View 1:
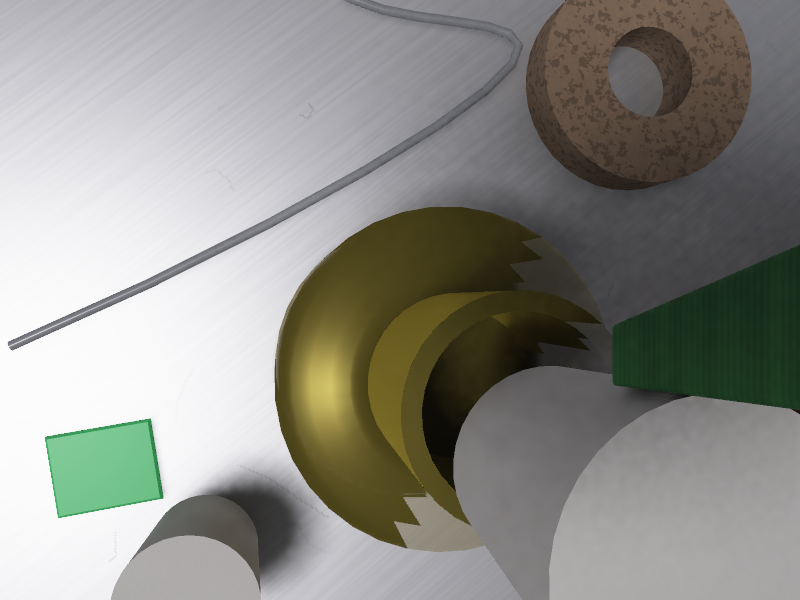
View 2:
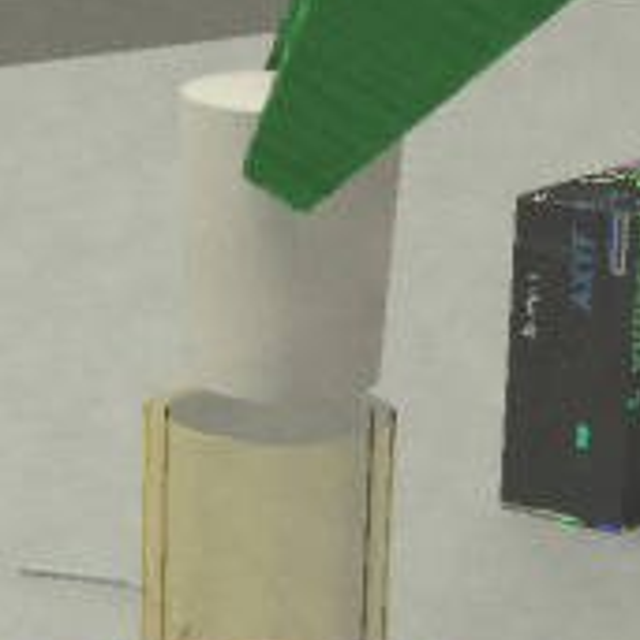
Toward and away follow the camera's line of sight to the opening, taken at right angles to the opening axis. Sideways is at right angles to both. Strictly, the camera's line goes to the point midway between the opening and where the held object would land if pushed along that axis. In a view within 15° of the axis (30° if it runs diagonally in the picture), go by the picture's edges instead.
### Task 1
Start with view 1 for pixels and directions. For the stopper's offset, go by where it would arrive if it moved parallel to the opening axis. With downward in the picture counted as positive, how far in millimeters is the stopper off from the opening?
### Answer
+4 mm

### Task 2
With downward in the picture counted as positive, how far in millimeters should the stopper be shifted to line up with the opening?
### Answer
-4 mm

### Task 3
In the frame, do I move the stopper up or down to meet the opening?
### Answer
up

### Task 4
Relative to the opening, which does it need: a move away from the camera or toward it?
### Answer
toward

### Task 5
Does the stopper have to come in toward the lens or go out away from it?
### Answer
in
